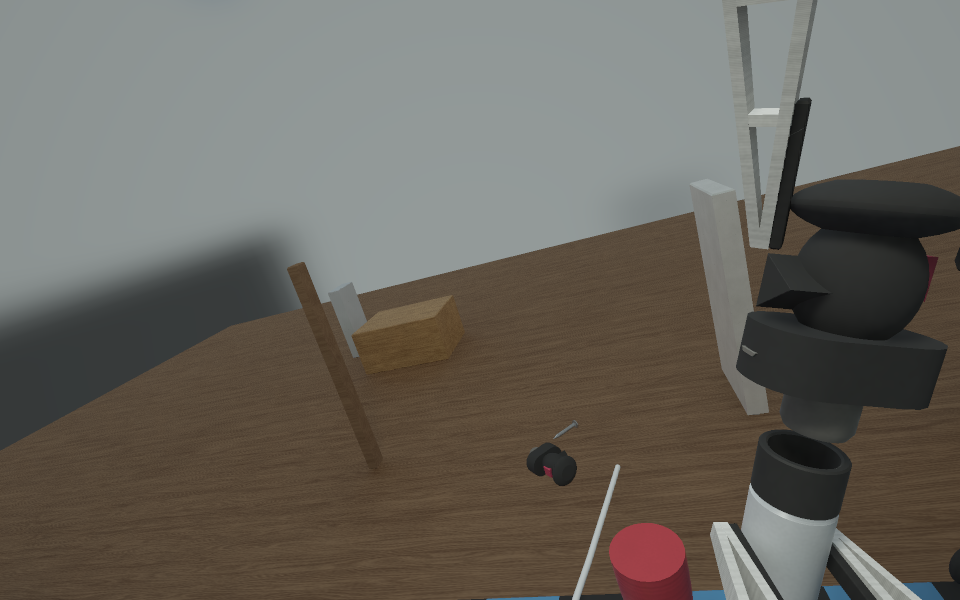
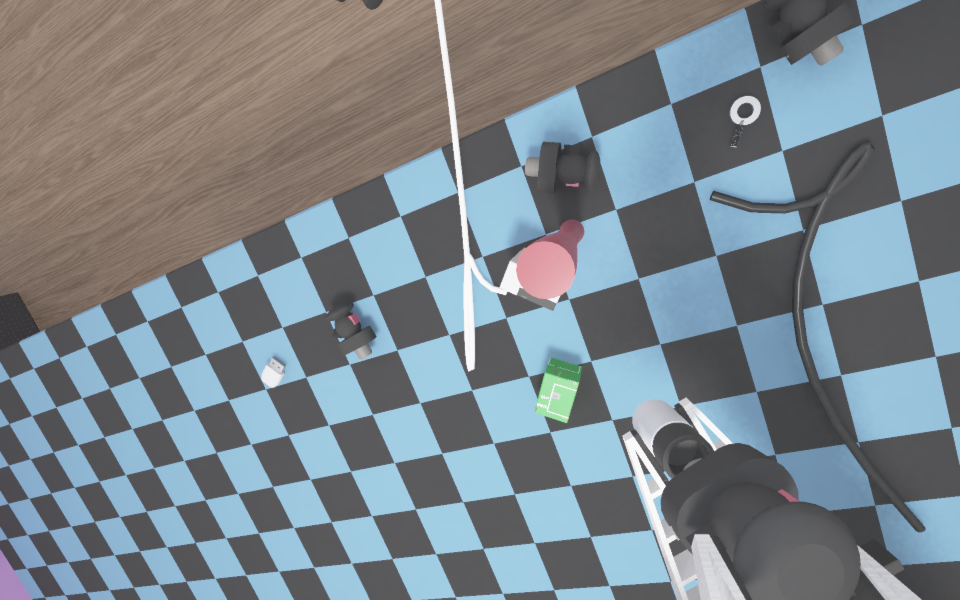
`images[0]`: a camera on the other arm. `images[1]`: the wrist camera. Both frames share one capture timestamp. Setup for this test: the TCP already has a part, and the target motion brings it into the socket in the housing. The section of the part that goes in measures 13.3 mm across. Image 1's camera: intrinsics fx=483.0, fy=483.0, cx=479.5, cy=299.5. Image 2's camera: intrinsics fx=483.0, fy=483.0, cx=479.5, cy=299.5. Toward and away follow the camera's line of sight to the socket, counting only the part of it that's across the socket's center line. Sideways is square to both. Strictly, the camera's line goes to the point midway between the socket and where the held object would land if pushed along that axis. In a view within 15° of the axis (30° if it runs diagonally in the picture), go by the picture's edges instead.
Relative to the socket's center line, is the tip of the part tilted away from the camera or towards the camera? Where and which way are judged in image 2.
away

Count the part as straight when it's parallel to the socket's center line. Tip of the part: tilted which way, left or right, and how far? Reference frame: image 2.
4.5° to the left

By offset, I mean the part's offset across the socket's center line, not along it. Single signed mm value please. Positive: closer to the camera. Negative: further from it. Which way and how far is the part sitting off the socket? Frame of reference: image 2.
-2

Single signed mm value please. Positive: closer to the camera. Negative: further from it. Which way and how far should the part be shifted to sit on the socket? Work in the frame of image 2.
2
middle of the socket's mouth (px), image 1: (803, 449)
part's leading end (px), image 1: (814, 428)
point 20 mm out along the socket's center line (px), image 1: (822, 364)
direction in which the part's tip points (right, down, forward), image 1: [-0.09, 0.97, 0.23]
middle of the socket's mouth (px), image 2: (689, 460)
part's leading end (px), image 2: (699, 476)
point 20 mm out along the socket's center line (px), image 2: (717, 492)
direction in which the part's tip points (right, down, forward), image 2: [-0.01, -0.05, 1.00]
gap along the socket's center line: 0.6 cm
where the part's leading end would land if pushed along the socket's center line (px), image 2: (691, 467)
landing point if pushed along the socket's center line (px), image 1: (807, 455)

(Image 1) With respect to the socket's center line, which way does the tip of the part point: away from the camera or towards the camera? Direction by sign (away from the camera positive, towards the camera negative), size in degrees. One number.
-4.5

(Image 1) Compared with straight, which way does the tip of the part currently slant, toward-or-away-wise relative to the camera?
Toward the camera
